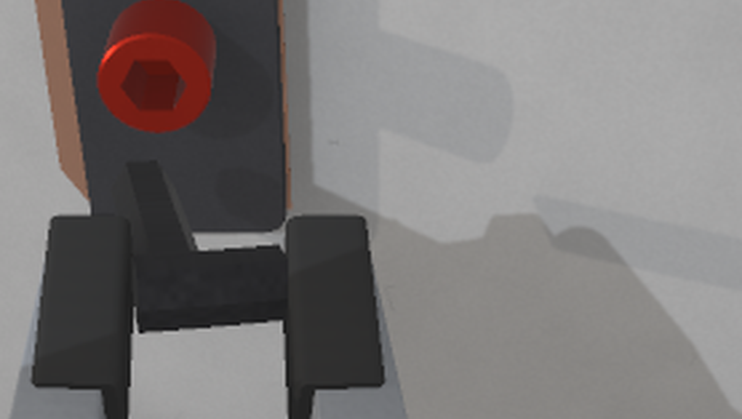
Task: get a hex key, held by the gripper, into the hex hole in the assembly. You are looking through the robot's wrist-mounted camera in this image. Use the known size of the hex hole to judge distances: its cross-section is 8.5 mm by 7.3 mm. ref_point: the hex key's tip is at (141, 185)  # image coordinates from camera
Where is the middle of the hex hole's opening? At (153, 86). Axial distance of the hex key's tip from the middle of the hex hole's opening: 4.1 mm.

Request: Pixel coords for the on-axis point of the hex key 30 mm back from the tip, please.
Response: (172, 282)
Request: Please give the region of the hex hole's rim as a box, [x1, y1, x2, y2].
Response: [122, 59, 185, 111]
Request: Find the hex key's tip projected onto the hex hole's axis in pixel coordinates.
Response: (149, 102)
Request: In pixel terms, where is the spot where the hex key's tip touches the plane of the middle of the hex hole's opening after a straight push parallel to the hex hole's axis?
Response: (145, 167)
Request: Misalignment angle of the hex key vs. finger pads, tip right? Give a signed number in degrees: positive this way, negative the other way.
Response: -9.0
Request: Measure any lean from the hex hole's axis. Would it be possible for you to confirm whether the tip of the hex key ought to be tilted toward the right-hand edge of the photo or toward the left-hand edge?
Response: It ought to be tilted toward the right-hand edge.
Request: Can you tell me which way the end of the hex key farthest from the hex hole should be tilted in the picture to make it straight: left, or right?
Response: Left
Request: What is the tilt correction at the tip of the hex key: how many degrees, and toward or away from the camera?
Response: 17.2° toward the camera
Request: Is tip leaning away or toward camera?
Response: away
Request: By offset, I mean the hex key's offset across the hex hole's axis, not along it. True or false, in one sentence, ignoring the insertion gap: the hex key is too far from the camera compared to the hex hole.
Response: True, it is too far from the camera.
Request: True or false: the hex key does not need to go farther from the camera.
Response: True
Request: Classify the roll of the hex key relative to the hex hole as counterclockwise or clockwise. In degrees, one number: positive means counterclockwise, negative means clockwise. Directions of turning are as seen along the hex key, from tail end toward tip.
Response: -3.6
